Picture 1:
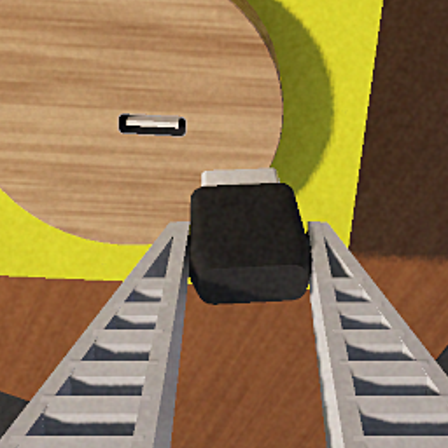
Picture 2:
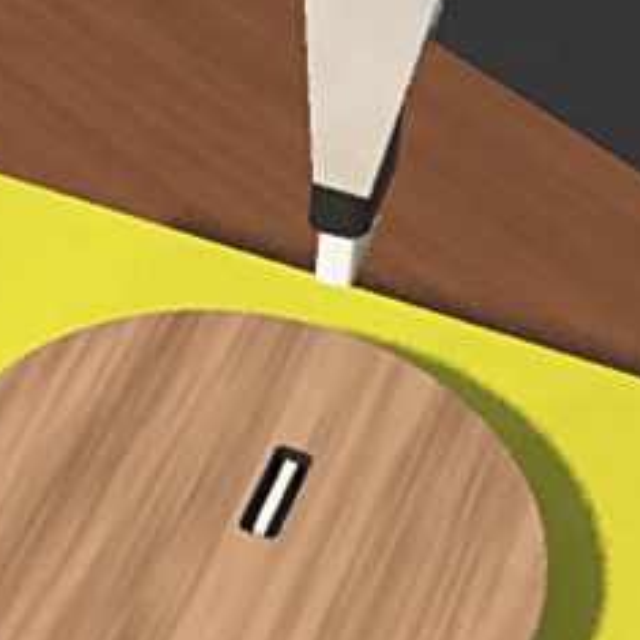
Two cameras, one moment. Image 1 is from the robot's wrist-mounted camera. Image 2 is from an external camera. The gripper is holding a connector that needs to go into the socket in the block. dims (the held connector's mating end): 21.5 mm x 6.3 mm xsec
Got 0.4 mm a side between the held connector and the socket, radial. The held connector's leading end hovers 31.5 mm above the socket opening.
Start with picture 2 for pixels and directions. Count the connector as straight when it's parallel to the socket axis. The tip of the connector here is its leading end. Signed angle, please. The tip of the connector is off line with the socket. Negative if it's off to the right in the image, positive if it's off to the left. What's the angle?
-2.9°
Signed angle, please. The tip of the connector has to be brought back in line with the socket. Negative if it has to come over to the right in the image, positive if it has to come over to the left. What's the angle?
2.9°
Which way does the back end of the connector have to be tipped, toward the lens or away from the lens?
Toward the lens
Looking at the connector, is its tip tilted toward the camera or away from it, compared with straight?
toward
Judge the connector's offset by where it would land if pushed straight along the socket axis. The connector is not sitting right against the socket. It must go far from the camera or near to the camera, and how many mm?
Near to the camera, by 29.3 mm.
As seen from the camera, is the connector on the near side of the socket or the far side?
far
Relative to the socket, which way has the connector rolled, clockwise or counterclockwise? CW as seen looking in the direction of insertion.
counterclockwise
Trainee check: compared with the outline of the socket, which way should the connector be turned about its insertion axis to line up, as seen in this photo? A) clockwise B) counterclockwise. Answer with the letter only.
A
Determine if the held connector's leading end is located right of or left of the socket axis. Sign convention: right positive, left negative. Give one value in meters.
0.0048
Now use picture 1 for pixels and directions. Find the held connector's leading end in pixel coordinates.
(239, 178)
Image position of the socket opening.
(152, 125)
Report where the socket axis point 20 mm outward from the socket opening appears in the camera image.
(142, 156)
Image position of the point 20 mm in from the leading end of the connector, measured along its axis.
(244, 217)
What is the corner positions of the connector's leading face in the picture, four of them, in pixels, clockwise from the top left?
(202, 170), (277, 167), (276, 186), (202, 189)
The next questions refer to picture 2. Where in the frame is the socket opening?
(276, 491)
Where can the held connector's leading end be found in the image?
(346, 250)
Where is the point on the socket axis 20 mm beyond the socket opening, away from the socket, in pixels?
(290, 408)
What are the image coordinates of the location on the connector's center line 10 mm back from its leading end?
(351, 203)
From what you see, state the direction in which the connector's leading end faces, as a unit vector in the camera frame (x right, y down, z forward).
[-0.07, 0.83, 0.55]
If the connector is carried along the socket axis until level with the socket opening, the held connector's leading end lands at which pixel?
(323, 380)
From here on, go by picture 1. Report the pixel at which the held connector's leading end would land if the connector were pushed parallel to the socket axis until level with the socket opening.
(240, 126)
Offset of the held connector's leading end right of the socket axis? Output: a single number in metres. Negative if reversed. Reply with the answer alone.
0.0294
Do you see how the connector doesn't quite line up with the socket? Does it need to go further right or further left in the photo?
It needs to go further left.
